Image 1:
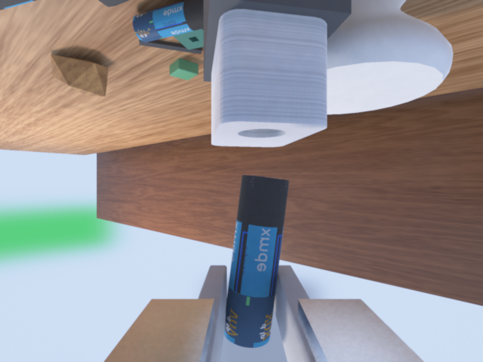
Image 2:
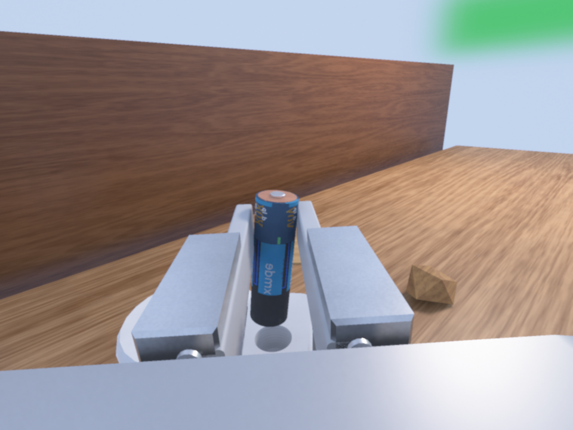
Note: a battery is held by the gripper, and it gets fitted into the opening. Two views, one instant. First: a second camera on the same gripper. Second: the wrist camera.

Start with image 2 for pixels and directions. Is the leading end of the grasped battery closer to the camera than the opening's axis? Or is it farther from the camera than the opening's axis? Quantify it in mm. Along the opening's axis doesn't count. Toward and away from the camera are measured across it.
4 mm closer
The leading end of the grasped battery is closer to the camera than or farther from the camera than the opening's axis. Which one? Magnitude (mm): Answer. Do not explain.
4 mm closer
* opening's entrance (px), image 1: (261, 133)
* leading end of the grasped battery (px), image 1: (265, 177)
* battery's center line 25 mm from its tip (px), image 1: (258, 233)
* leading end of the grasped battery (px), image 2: (268, 314)
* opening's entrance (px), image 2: (273, 337)
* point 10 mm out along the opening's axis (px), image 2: (272, 324)
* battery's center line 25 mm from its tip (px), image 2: (271, 276)
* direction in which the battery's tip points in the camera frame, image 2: [-0.08, 0.93, 0.35]
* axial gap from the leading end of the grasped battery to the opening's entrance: 20 mm
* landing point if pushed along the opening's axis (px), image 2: (270, 343)
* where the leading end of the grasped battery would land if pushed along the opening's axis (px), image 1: (265, 132)
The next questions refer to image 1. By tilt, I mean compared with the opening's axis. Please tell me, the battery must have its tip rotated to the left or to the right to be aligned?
To the left.
